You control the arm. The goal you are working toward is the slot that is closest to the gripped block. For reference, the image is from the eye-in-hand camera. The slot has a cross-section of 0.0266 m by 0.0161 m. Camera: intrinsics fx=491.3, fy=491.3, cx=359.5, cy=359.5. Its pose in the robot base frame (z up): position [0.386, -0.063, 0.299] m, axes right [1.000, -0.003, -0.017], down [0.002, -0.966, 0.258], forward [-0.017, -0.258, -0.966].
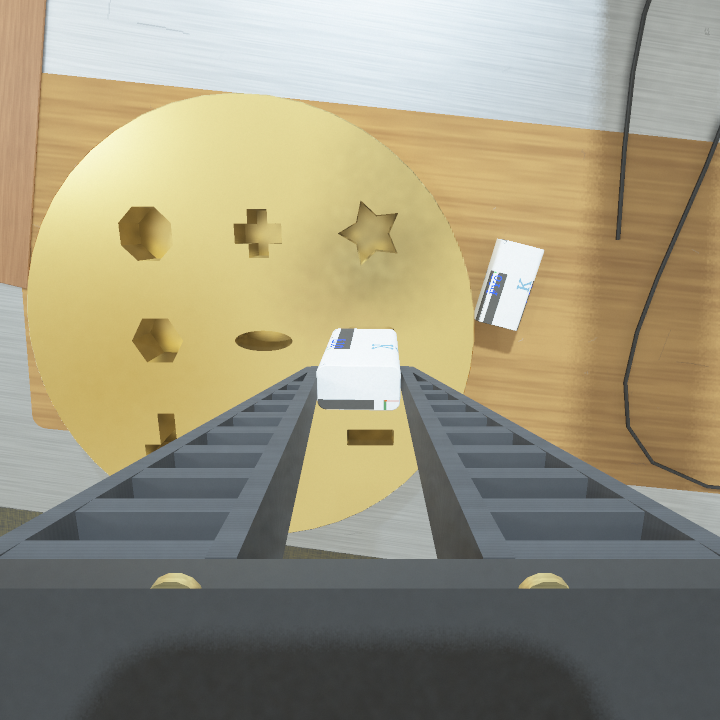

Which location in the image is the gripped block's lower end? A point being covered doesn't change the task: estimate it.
(364, 346)
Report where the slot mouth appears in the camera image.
(370, 341)
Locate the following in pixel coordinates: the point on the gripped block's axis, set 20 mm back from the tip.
(362, 362)
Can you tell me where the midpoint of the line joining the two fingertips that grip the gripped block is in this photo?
(360, 372)
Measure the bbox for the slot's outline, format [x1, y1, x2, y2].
[346, 326, 395, 355]
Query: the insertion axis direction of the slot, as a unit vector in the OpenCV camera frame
[0.02, -0.26, 0.97]
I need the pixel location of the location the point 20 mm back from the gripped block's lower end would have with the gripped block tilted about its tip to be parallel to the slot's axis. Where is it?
(363, 360)
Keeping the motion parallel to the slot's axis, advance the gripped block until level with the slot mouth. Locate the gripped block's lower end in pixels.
(365, 312)
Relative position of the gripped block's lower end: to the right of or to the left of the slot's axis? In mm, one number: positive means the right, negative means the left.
-2.8
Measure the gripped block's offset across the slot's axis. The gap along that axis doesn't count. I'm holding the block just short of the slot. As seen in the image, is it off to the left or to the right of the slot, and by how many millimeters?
To the left, 2.8 mm
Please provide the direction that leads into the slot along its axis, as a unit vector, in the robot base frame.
[0.00, 0.00, -1.00]
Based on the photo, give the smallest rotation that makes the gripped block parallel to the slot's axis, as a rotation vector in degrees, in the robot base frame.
[-2, 2, 0]
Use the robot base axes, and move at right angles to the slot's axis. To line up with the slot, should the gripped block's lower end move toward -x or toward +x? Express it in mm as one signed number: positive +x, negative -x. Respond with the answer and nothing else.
+2.8
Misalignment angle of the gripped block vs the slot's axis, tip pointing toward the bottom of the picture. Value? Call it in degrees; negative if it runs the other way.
-2.0
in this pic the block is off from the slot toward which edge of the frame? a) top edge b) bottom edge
a
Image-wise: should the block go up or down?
Down
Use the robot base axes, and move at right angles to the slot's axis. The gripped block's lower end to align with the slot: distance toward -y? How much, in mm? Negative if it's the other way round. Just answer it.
+15.7
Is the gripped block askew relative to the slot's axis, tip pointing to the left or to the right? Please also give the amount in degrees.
1.6° right
